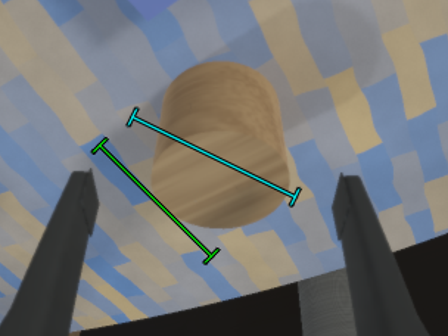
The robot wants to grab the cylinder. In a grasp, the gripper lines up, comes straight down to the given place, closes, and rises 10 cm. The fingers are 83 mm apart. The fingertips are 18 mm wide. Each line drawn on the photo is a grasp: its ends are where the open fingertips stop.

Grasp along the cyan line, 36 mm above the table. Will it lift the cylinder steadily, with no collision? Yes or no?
Yes
